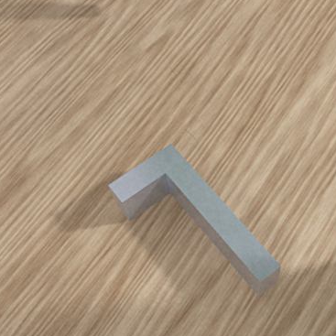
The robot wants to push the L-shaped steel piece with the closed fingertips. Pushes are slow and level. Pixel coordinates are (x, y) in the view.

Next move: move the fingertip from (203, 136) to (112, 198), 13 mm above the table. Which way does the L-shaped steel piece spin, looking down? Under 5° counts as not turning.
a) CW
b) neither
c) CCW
c
